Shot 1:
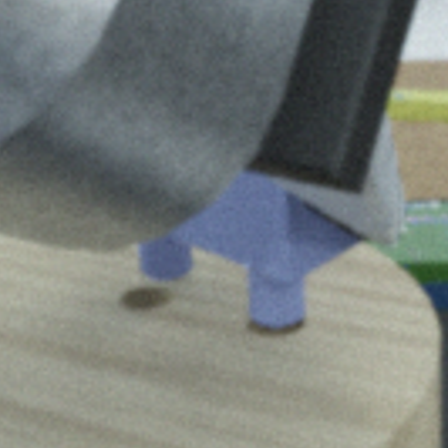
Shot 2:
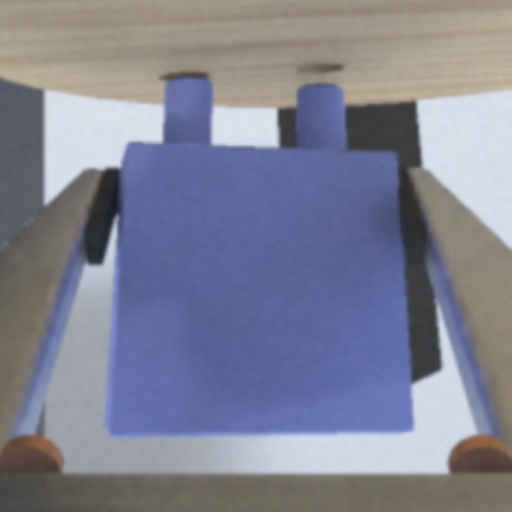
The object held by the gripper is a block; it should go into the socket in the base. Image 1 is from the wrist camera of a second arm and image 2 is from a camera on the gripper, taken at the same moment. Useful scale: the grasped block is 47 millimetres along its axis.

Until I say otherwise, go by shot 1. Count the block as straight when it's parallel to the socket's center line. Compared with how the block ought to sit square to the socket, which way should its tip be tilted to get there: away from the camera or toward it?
Toward it
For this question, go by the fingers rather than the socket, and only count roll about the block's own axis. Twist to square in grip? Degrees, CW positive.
-11°
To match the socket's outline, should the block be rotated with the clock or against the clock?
against
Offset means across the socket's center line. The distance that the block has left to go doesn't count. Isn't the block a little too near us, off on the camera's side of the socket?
No
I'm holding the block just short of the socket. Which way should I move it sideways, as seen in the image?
Left.
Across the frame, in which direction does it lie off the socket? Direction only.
right
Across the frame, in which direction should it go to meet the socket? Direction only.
left
